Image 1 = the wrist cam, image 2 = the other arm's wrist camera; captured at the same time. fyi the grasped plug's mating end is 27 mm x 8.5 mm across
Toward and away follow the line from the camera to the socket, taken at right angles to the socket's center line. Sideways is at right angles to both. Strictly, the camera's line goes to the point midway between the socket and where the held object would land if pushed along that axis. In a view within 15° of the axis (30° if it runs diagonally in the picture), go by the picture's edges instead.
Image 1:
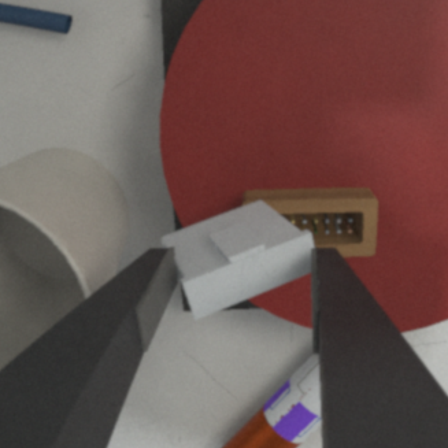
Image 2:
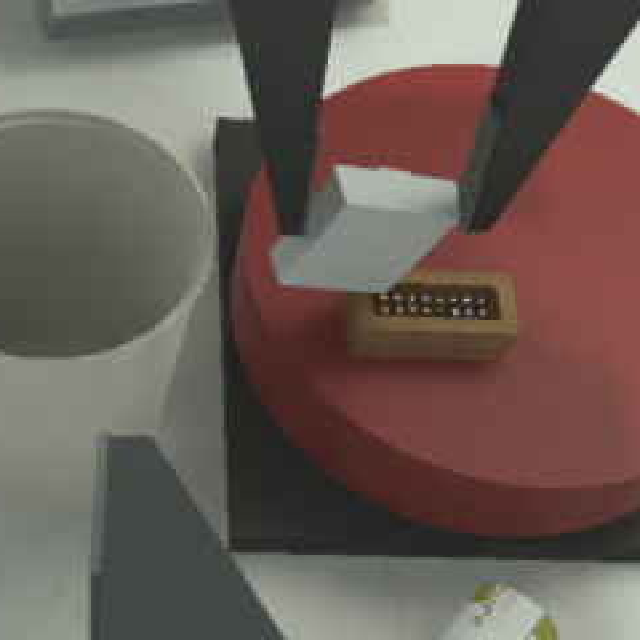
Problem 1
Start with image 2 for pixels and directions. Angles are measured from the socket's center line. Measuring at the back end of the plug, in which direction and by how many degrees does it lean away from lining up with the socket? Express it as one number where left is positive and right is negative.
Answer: -19°

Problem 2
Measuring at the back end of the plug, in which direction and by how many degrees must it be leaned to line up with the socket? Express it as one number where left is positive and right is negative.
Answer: +19°

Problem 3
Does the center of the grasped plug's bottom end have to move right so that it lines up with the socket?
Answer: yes

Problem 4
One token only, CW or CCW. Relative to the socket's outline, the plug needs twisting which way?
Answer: CW

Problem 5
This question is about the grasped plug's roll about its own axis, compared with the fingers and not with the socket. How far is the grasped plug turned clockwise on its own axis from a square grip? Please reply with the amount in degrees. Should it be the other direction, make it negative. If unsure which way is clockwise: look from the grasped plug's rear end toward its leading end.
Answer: -12
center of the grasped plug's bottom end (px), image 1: (216, 232)
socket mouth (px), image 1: (311, 229)
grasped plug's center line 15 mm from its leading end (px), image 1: (235, 255)
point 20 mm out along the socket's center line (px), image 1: (319, 260)
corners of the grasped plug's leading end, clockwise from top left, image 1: (159, 237), (261, 199), (269, 229), (170, 267)
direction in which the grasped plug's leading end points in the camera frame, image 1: [-0.42, -0.40, 0.81]
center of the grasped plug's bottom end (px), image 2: (328, 272)
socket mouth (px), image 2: (435, 300)
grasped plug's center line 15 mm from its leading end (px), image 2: (368, 229)
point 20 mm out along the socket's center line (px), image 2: (463, 238)
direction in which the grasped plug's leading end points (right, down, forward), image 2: [-0.39, 0.41, 0.82]
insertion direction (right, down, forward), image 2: [-0.05, 0.46, 0.89]
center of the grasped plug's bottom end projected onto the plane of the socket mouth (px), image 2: (323, 289)
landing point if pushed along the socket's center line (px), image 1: (217, 225)

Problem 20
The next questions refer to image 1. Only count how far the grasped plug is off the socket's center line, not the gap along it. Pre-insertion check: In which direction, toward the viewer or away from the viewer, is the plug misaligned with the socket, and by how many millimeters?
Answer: Toward the viewer, 2.6 mm
